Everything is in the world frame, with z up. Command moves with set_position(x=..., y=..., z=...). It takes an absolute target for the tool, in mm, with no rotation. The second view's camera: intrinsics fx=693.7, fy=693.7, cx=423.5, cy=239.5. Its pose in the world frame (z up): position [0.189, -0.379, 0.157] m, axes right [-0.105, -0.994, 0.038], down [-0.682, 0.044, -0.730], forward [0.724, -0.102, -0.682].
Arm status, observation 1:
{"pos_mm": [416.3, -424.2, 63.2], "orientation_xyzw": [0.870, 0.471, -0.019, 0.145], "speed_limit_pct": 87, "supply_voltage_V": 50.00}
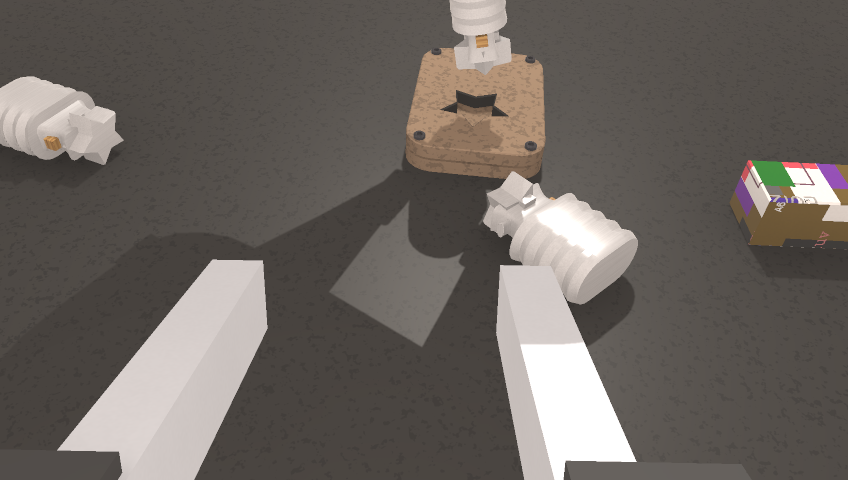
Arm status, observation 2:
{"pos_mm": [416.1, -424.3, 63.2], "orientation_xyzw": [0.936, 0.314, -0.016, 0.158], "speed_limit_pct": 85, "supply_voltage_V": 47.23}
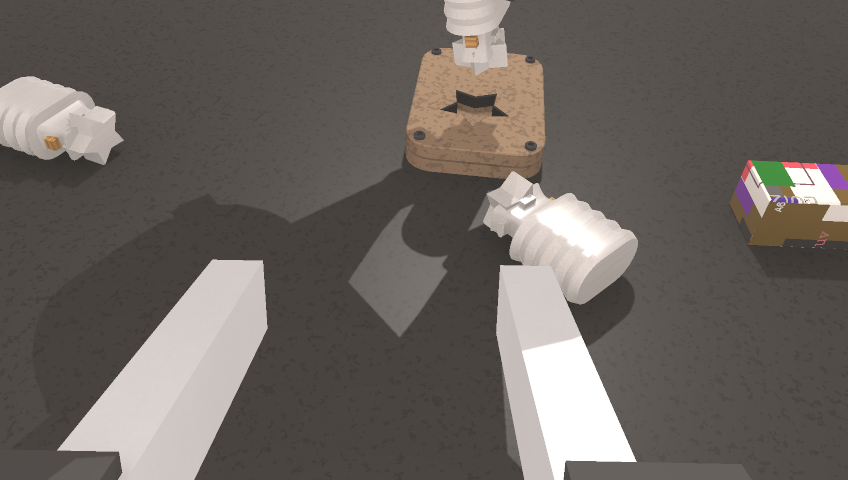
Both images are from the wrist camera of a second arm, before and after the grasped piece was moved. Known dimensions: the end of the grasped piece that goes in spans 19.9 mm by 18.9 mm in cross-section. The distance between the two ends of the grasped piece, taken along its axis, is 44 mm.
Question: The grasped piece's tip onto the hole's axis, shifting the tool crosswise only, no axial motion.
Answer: set_position(x=418.7, y=-423.3, z=63.2)
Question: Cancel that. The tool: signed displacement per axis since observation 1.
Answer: [-0.2, -0.1, 0.0]
